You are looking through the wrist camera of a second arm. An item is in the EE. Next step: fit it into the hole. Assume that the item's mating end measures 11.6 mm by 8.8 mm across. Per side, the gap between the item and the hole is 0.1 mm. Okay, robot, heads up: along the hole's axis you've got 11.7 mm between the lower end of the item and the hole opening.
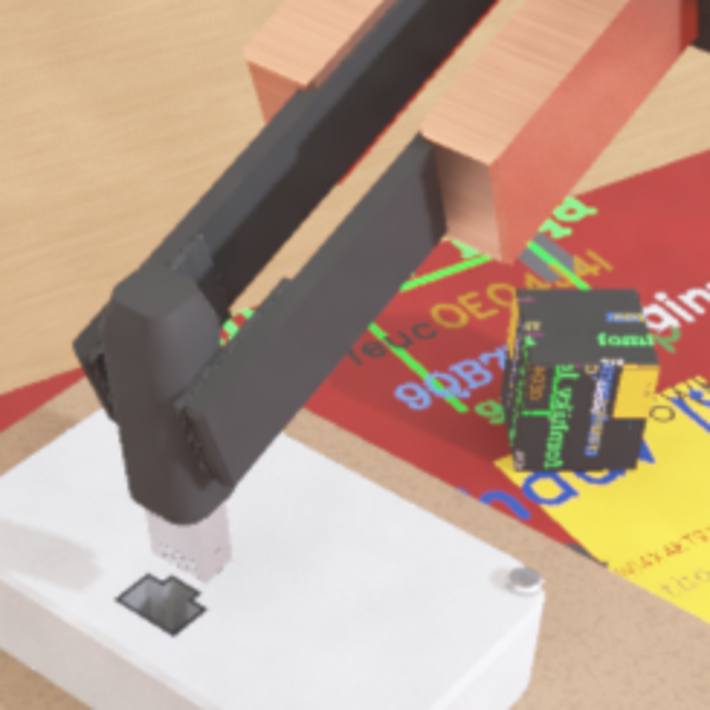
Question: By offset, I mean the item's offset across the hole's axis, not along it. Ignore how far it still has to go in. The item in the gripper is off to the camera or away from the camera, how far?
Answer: To the camera, 1.3 mm.
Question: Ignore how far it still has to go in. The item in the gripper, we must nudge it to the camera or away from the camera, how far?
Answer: Away from the camera, 1.3 mm.
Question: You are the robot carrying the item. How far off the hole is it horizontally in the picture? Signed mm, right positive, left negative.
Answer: +5.6 mm
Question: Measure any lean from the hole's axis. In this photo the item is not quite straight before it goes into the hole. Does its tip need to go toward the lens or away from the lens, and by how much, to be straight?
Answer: Toward the lens, 3°
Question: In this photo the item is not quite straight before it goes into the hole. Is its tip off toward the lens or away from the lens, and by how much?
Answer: Away from the lens, 3°
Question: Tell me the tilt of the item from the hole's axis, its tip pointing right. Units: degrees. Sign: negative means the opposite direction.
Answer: 4
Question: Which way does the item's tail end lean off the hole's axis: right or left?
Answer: left
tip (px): (192, 557)
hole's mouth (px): (160, 604)
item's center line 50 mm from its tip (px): (156, 306)
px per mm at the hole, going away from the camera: 4.2
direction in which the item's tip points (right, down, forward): [0.03, 0.62, 0.79]
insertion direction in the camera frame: [-0.04, 0.66, 0.75]
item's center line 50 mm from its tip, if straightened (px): (181, 293)
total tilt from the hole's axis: 5°
